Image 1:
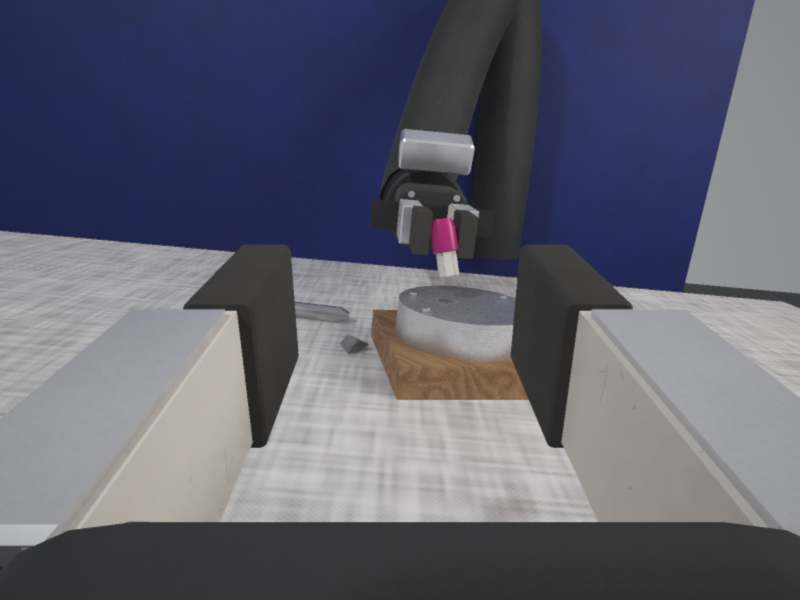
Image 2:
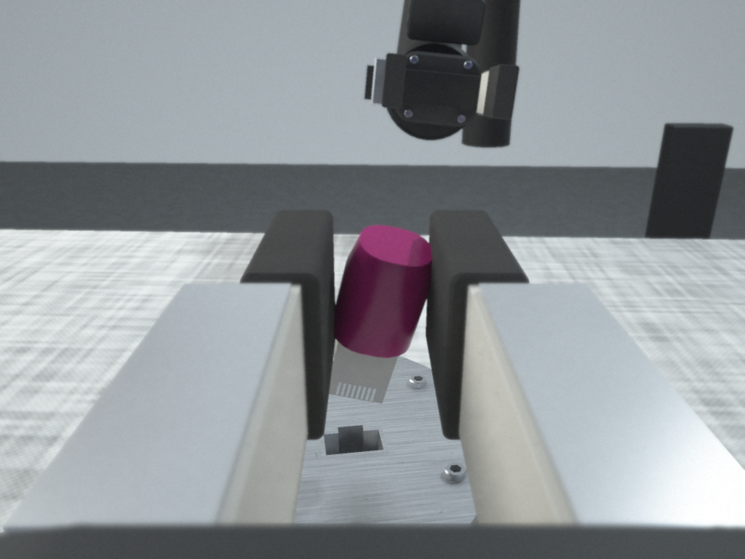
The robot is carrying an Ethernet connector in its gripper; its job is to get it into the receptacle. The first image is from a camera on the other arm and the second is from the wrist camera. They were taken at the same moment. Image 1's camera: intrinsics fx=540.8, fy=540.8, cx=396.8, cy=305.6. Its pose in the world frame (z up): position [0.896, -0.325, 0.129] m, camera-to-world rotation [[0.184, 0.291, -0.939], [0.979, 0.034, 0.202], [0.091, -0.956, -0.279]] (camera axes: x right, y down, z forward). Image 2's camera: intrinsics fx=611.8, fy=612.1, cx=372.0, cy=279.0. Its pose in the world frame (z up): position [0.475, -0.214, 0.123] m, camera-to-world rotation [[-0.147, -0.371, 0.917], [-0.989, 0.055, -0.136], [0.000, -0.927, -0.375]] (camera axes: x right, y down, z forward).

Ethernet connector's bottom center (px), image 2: x=354, y=387
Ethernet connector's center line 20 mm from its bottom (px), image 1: x=444, y=243
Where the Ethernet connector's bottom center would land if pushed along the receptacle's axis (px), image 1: x=446, y=299
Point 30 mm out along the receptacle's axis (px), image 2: x=351, y=316

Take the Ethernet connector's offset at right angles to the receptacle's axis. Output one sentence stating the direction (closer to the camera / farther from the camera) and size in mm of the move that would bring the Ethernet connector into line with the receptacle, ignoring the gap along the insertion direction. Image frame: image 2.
Move it 2 mm farther from the camera.

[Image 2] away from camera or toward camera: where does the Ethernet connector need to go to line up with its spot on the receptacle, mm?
away from camera, 2 mm
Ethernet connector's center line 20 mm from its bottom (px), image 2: x=376, y=312

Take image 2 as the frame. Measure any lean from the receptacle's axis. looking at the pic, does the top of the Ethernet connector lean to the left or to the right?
right

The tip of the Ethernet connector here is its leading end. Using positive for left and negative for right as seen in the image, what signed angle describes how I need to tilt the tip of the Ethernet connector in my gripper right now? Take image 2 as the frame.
-12.4°
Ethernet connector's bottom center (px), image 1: x=449, y=275
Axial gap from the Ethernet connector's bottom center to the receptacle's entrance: 15 mm
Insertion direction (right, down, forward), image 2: [0.00, 0.93, 0.38]
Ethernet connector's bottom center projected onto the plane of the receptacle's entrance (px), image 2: x=355, y=449

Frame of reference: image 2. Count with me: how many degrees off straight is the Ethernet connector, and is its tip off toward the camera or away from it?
13.5 degrees, away from the camera.

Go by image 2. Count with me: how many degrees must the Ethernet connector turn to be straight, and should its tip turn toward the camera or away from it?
13.5 degrees, toward the camera.
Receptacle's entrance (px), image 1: x=447, y=300

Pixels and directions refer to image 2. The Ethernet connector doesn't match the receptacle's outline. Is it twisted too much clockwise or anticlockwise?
clockwise

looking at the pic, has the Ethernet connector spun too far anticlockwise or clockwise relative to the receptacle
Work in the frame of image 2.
clockwise
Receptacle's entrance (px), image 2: x=353, y=442
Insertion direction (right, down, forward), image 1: [-0.09, 0.96, 0.28]
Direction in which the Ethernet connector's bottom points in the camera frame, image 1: [0.14, 0.99, 0.07]
